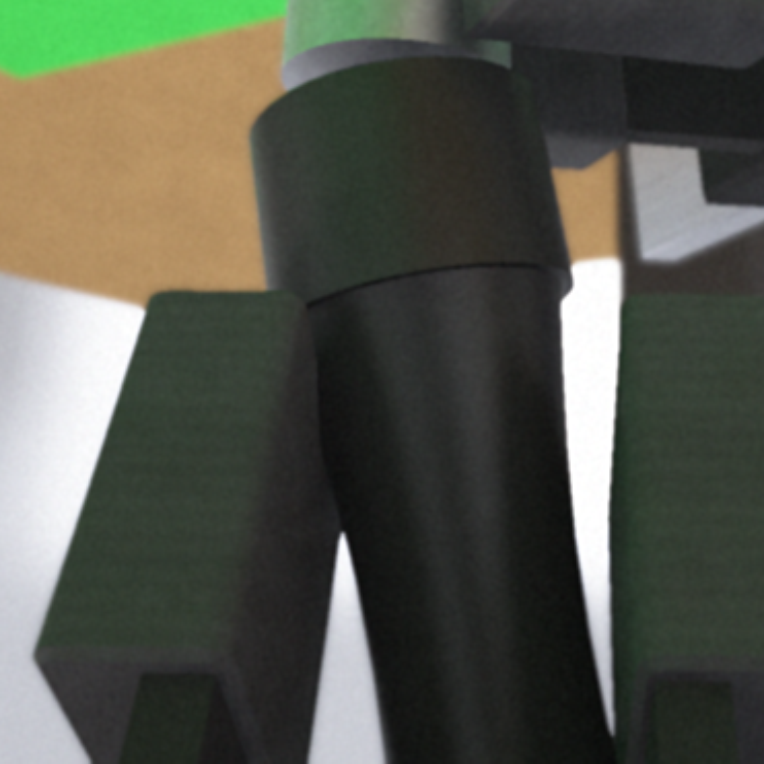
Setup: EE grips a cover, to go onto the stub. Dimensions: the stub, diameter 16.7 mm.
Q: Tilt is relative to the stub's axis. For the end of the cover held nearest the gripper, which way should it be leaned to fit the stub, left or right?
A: left

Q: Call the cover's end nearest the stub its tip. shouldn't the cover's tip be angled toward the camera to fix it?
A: yes

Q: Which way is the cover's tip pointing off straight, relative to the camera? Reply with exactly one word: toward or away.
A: away

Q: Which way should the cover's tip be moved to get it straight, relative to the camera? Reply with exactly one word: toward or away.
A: toward
